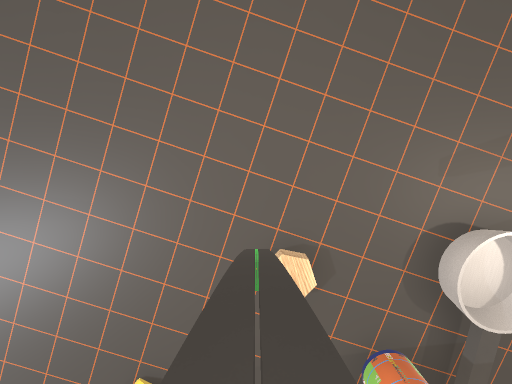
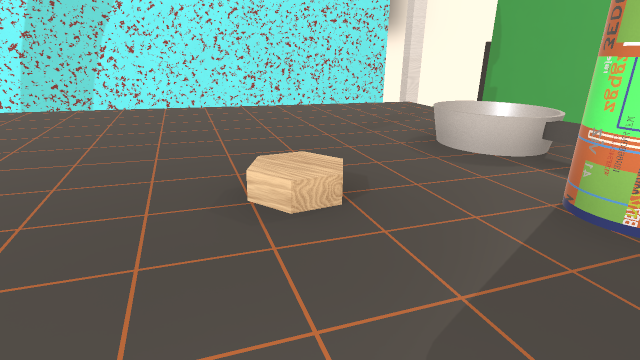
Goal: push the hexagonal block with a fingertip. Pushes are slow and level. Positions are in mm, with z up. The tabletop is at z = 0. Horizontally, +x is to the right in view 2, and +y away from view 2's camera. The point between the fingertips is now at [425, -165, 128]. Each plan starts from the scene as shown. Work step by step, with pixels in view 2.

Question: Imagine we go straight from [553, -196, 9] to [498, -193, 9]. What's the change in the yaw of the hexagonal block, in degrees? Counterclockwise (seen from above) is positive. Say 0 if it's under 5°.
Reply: Center of mass: [297, 178]
Path: [390, 181] to [299, 178]
The line of the push goes through the center of mass.
That leaves almost no lever to turn it.
Answer: 0

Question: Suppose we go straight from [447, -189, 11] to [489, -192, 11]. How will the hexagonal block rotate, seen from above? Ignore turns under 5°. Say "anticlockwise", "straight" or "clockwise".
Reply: Center of mass: [297, 178]
Path: [215, 172] to [284, 174]
Looking along the push, its line passes 1 mm left of the center of mass.
That leaves almost no lever to turn it.
Answer: straight
